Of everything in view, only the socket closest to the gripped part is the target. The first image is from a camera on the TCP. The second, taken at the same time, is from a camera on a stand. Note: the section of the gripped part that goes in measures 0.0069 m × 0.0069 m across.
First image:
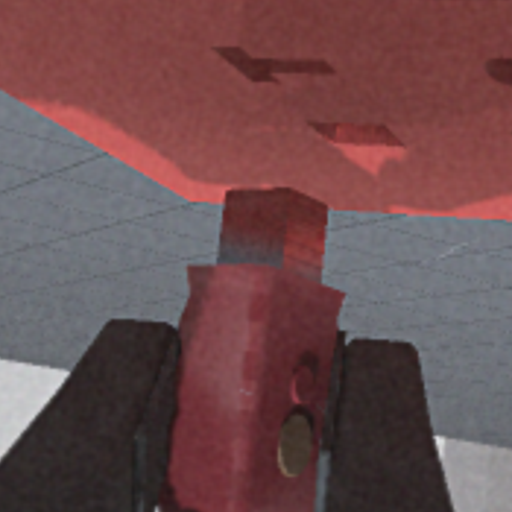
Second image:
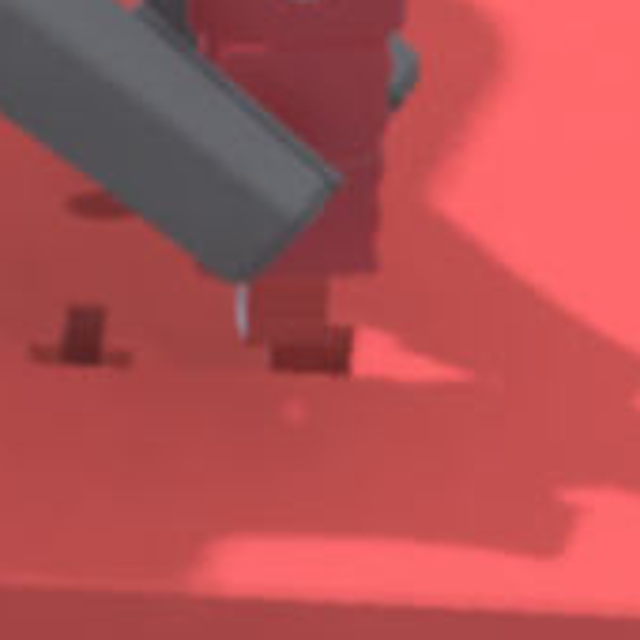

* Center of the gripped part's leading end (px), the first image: [277, 196]
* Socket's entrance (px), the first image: [357, 135]
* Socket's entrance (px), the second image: [310, 347]
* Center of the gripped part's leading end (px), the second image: [280, 323]
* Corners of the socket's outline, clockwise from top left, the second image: [270, 319], [355, 324], [351, 375], [264, 370]
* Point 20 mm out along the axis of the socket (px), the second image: [317, 158]
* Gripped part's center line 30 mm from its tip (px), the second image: [297, 18]
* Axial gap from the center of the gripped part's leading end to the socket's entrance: 6.9 mm
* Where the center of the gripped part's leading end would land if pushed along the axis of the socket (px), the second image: [278, 387]
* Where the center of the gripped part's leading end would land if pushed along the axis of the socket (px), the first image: [289, 125]

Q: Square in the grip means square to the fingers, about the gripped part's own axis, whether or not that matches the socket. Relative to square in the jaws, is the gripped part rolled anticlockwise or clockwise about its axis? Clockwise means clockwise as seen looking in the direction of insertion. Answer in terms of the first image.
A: Anticlockwise

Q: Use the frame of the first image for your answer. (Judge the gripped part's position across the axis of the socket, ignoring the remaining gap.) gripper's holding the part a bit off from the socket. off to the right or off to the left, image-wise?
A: to the left

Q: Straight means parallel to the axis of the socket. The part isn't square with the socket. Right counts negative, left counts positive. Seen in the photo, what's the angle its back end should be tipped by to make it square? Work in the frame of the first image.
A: 3°

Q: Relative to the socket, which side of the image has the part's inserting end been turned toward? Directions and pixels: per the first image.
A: Left

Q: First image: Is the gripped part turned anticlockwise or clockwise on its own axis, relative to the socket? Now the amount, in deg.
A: Anticlockwise, 9 degrees
